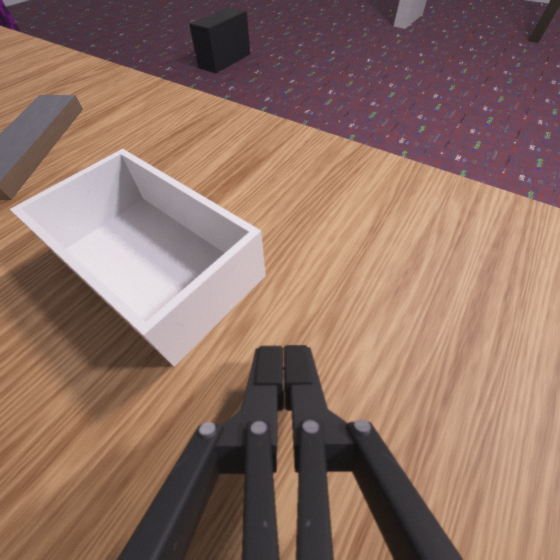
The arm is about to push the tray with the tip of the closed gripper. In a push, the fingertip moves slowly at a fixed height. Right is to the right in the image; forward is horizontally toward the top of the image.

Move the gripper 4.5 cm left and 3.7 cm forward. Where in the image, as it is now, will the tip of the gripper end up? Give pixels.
[197, 290]

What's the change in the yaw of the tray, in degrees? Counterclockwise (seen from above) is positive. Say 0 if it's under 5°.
0

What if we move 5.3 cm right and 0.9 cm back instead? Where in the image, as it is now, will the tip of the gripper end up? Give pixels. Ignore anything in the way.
[405, 377]
